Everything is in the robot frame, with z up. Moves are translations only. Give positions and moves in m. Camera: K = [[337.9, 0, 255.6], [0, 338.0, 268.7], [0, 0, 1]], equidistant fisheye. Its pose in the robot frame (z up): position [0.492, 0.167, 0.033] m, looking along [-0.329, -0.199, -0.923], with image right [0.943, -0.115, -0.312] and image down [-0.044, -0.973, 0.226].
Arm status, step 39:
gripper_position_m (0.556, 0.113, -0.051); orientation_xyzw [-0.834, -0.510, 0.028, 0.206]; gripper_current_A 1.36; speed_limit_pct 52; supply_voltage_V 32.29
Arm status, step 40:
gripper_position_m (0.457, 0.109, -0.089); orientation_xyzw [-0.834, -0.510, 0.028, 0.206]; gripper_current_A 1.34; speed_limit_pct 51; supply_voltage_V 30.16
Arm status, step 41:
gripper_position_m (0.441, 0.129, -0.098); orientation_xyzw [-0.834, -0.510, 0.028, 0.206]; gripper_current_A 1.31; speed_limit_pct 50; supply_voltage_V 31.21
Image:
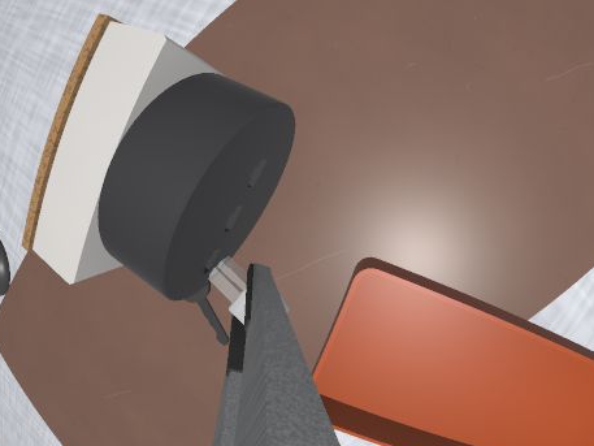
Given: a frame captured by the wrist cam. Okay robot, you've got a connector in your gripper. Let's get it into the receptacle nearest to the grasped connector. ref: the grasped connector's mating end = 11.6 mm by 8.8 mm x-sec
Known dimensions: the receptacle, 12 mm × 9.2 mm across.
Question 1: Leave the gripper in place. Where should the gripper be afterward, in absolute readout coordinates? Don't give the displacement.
(0.441, 0.129, -0.098)

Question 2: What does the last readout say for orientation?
[-0.834, -0.510, 0.028, 0.206]
